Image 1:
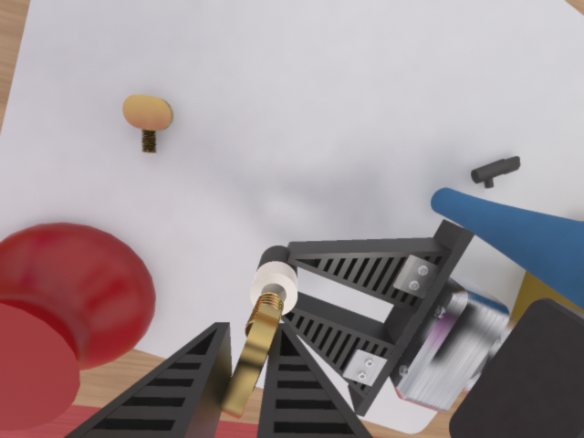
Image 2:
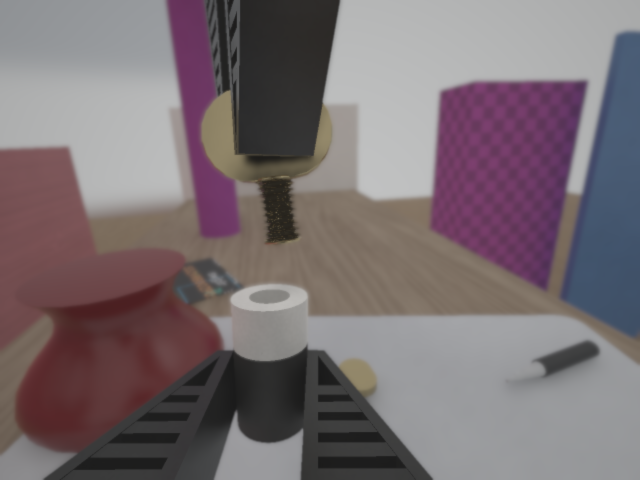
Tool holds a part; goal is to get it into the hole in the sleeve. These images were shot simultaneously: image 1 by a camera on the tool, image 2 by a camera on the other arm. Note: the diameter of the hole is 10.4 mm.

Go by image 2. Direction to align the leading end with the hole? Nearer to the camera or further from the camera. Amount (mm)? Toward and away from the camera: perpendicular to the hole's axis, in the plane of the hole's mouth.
1.0 mm nearer

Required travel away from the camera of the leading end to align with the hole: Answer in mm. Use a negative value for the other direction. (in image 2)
-1.0

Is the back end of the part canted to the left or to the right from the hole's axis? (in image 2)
Left

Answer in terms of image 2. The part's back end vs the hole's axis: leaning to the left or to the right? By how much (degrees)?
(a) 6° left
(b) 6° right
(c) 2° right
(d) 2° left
a

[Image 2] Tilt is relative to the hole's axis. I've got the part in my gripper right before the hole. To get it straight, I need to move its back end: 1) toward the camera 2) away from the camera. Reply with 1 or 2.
1

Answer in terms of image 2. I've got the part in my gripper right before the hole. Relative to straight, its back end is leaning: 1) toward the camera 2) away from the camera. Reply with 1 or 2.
2
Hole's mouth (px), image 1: [273, 294]
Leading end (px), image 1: [270, 303]
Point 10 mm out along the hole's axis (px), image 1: [271, 307]
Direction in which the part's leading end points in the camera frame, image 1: [0.14, -0.30, 0.94]
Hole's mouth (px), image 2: [269, 296]
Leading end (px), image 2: [283, 242]
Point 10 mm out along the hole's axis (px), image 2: [268, 258]
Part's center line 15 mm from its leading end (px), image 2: [275, 182]
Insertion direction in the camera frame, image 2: [0.00, 0.98, 0.18]
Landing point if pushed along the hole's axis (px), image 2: [284, 293]
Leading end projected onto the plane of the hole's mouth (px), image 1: [273, 286]
